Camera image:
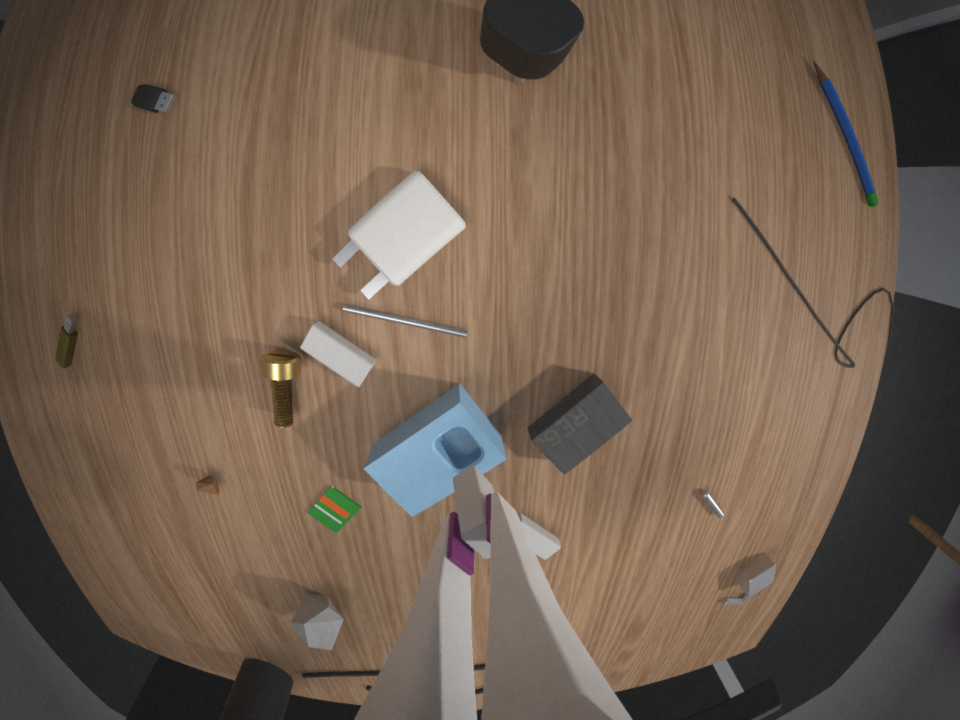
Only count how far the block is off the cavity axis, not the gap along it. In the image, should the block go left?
Yes

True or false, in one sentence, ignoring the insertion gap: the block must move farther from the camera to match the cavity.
True, it must move farther from the camera.

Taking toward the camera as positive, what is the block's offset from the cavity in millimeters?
3.1 mm

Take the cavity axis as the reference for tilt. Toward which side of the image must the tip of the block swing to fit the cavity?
Right

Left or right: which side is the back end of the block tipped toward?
Right
